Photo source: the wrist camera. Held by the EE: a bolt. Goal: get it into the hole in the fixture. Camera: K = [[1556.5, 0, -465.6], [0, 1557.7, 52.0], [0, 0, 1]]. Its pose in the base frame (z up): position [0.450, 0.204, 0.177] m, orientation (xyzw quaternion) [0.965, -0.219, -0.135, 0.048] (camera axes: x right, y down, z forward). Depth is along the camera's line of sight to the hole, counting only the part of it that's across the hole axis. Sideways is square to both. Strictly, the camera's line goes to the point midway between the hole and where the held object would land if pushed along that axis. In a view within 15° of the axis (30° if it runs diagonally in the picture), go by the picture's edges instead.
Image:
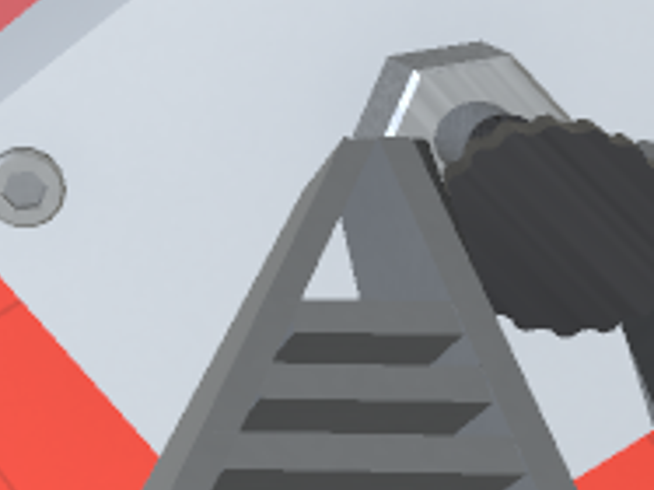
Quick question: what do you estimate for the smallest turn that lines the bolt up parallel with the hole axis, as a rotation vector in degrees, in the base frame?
[7, 11, 0]
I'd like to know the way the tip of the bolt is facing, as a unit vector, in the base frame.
[0.18, -0.12, -0.98]
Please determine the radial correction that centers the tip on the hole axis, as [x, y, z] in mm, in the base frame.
[0.4, -1.4, 0.0]
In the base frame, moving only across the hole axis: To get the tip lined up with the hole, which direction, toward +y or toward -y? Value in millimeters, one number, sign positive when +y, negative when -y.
-1
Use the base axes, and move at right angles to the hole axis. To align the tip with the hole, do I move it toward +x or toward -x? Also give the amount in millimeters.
0 mm
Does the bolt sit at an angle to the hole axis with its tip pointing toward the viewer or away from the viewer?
away
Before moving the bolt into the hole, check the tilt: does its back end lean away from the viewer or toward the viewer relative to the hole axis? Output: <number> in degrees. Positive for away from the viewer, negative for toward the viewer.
-12
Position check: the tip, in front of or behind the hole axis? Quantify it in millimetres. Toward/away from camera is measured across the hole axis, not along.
in front, 1 mm
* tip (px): (505, 146)
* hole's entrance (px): (476, 139)
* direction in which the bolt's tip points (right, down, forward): [0.45, -0.11, 0.89]
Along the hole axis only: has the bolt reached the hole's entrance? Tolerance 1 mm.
no
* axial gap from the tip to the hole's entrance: 8 mm
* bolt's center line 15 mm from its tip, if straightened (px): (616, 211)
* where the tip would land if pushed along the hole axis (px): (460, 120)
